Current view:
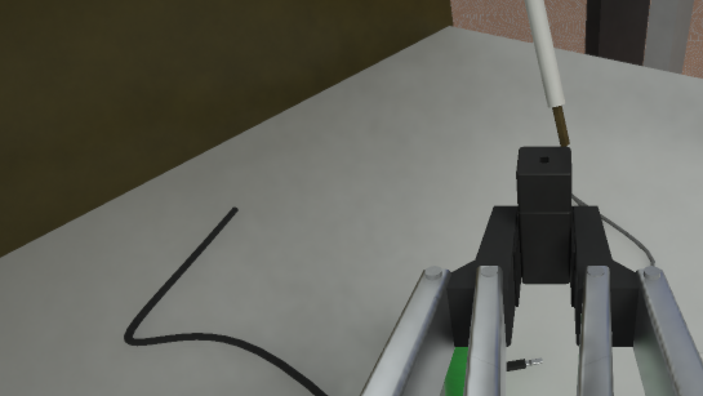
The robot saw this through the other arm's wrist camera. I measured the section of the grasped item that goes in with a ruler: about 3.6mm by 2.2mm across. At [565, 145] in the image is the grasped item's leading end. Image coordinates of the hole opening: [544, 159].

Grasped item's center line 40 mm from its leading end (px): [535, 7]
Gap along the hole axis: 2.5 mm
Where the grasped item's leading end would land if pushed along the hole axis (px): [565, 152]
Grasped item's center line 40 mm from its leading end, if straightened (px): [566, 8]
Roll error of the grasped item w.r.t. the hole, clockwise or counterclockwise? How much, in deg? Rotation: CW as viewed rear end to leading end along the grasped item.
Hard to tell from this view: probably between 46.0 degrees clockwise and 6.0 degrees counterclockwise. I'd look again from closer, or from another side.
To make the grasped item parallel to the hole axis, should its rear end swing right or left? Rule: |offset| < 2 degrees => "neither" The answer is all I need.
Right
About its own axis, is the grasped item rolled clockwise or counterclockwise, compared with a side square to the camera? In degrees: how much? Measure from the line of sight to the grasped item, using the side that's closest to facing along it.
Can't tell exactly from this view: probably between 54.0 degrees clockwise and 2.0 degrees clockwise. I'd look again from closer, or from another side.
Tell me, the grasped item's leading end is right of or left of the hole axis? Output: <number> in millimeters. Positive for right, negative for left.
6.4
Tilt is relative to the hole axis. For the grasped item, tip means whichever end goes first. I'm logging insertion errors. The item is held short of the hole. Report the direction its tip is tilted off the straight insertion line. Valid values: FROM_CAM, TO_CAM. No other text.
TO_CAM
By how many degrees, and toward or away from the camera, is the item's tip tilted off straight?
15.8 degrees, toward the camera.
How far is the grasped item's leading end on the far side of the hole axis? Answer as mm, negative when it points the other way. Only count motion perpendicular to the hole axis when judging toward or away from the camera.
4.7
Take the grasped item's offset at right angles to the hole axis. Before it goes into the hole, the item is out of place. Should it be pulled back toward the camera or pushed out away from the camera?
Pulled back
